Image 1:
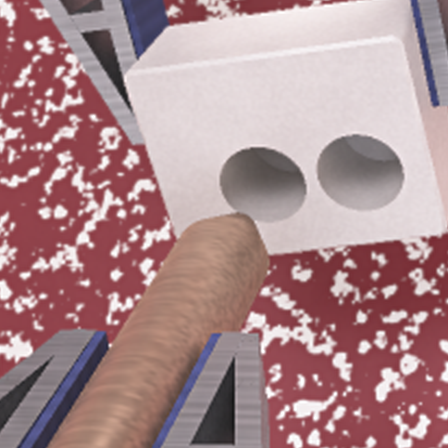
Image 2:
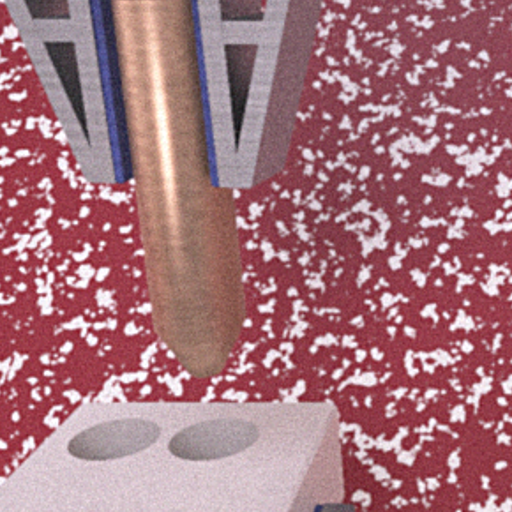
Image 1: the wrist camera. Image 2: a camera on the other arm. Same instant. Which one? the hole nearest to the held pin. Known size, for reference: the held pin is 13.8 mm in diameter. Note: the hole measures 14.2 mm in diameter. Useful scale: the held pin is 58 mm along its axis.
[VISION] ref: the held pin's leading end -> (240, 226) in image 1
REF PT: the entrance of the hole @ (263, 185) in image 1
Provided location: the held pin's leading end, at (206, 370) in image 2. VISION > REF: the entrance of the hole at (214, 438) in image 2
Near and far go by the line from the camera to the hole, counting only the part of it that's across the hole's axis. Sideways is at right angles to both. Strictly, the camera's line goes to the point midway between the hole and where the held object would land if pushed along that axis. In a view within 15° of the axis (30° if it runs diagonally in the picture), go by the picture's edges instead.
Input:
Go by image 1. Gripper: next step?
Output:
It's lined up and straight, so guide it straight in.
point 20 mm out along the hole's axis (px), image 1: (223, 256)
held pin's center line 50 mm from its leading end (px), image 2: (169, 55)
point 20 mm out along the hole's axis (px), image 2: (200, 324)
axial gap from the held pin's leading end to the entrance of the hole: 12 mm
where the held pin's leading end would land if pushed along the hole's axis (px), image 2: (214, 438)
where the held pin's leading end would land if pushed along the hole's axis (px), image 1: (263, 185)
